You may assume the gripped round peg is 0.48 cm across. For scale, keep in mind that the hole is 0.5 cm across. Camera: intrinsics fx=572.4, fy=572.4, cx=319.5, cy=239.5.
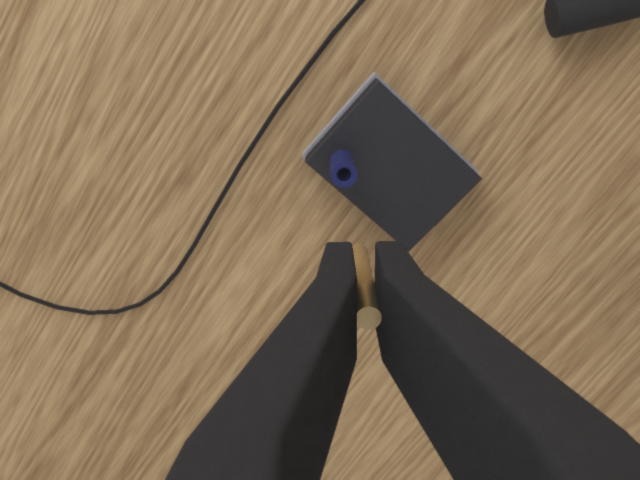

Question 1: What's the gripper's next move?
It's lined up and straight, so slide it straight in.
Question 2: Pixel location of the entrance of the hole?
(344, 175)
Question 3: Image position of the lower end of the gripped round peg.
(358, 252)
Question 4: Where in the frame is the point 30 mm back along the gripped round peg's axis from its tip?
(367, 311)
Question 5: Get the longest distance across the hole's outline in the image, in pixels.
14 px
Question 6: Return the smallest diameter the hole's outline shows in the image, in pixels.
13 px
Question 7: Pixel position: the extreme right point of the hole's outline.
(351, 175)
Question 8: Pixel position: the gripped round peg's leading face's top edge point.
(358, 243)
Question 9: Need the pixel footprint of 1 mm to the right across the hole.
2.8
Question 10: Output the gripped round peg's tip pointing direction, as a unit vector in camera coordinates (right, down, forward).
[0.00, -0.35, 0.94]
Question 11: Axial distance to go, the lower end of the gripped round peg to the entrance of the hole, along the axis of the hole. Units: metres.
Can't tell exactly from nearly end-on: probably 0.069 to 0.091 m. A side view would help.
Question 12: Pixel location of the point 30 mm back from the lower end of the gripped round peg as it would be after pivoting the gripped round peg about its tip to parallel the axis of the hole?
(368, 311)
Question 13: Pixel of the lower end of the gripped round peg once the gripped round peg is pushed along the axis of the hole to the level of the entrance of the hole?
(344, 175)
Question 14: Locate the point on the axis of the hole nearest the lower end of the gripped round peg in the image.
(357, 252)
